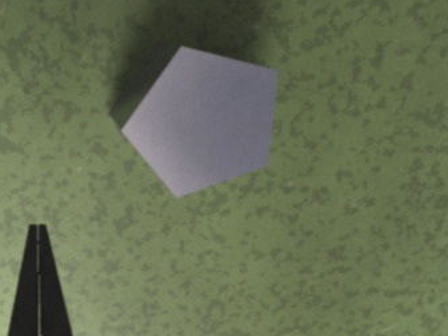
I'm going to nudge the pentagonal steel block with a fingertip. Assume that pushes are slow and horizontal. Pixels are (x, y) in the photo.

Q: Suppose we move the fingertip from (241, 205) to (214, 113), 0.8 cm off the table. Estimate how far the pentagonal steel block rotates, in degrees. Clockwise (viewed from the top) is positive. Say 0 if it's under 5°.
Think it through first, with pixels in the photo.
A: In the photo, it goes mostly up.
The center of mass is at (190, 115). Projected to the push's height, it's at (186, 112).
The push's line passes right of the center of mass.
Pushing up, right of the center of mass, turns it counterclockwise.
Answer: -28
